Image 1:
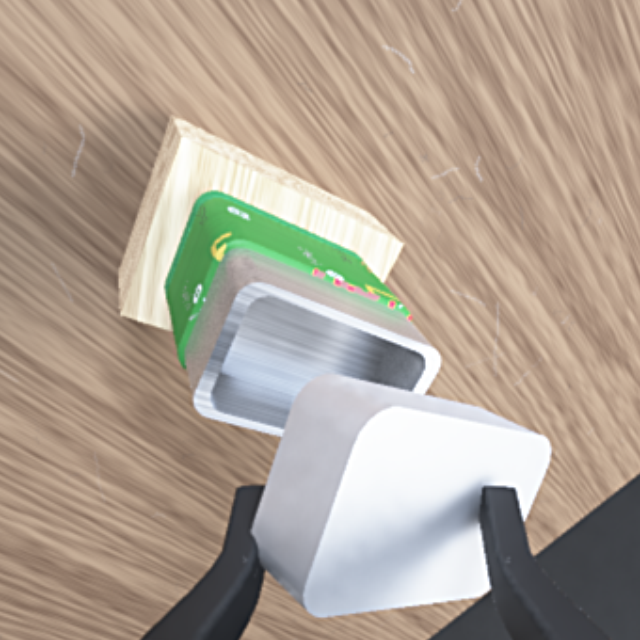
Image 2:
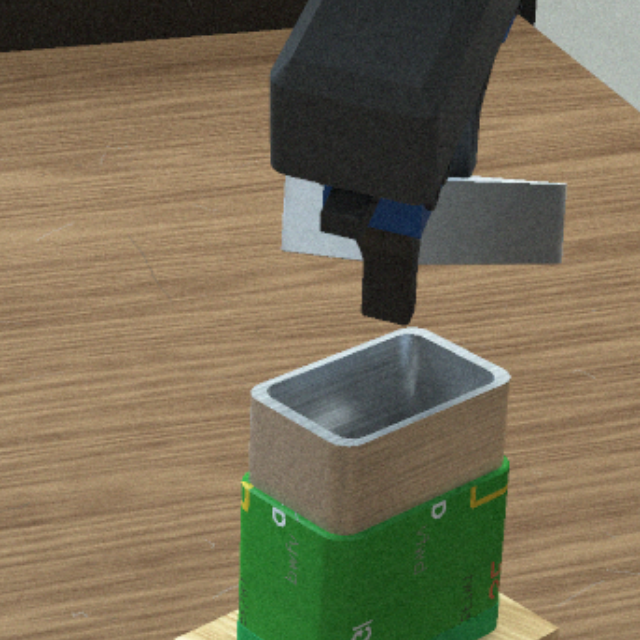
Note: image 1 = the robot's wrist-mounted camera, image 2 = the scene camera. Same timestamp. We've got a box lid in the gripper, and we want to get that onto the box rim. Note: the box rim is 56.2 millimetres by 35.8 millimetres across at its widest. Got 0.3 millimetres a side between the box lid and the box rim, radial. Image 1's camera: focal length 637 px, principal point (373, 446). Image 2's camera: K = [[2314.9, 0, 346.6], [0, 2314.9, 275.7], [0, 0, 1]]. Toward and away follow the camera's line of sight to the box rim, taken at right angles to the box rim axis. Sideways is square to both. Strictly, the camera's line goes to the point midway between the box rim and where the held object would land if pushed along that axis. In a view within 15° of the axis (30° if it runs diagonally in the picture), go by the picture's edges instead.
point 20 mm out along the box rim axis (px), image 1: (346, 425)
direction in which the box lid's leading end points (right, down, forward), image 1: [-0.64, -0.38, 0.67]
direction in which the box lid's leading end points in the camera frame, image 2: [-0.06, 1.00, 0.07]
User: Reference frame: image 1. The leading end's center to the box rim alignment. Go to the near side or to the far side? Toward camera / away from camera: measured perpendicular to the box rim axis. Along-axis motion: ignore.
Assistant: near side
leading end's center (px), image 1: (383, 478)
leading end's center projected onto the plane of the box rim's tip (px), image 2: (415, 381)
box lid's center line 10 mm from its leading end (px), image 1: (414, 499)
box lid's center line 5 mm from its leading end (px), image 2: (424, 235)
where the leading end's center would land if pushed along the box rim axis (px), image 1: (341, 402)
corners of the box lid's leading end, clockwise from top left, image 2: (267, 249), (450, 250), (574, 264), (392, 265)
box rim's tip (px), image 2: (381, 384)
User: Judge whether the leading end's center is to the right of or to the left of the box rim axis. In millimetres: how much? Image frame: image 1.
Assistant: 1 mm right
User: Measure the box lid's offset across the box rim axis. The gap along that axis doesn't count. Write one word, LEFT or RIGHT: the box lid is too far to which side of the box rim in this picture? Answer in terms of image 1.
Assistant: RIGHT
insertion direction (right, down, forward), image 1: [-0.32, -0.56, 0.76]
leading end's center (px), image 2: (423, 257)
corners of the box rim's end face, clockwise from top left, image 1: (245, 275), (447, 354), (382, 462), (186, 412)
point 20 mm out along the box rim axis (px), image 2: (386, 307)
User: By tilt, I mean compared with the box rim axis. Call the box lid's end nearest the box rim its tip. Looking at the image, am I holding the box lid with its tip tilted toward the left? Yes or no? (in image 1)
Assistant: Yes
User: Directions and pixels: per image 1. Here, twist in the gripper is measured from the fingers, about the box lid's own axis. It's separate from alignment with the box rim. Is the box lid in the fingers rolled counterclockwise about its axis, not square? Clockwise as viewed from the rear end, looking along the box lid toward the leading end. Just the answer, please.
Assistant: no
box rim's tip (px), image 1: (323, 381)
